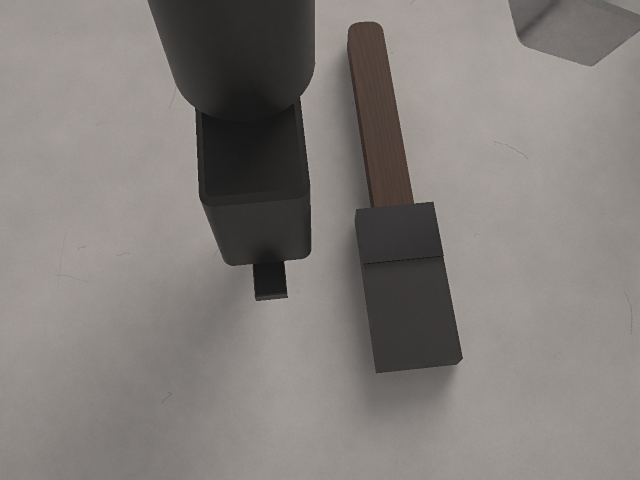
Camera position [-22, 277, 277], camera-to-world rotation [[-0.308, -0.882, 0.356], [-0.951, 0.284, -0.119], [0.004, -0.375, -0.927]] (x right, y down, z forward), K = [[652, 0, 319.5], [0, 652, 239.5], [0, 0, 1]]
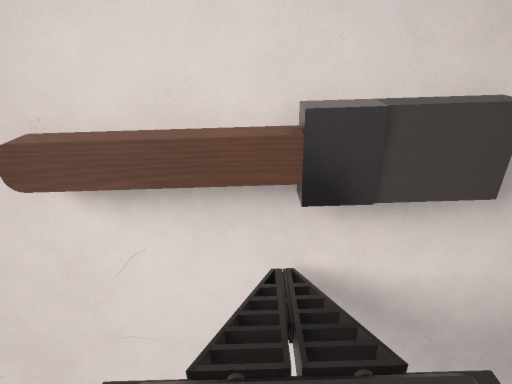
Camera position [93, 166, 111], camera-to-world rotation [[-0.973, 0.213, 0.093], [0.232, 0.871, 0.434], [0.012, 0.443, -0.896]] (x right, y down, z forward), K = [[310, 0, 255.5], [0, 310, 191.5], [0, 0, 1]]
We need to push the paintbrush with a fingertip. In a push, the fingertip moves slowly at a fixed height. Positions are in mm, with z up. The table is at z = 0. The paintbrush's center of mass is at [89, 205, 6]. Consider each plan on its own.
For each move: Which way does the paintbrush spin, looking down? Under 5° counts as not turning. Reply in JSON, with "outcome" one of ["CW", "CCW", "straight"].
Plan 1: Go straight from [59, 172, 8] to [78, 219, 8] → {"outcome": "CW"}
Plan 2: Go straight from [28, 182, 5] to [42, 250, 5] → {"outcome": "CW"}
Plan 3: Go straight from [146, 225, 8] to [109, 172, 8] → {"outcome": "CW"}
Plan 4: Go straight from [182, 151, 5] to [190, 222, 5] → {"outcome": "CCW"}
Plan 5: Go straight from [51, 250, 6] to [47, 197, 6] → {"outcome": "CCW"}
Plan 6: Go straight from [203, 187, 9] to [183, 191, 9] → {"outcome": "straight"}
